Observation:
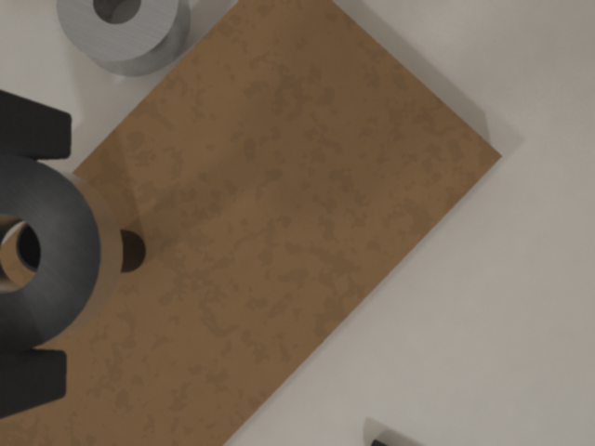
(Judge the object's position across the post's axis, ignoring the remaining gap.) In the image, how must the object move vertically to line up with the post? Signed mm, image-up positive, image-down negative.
+1.5 mm

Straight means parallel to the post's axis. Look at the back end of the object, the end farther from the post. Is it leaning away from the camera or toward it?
Toward it
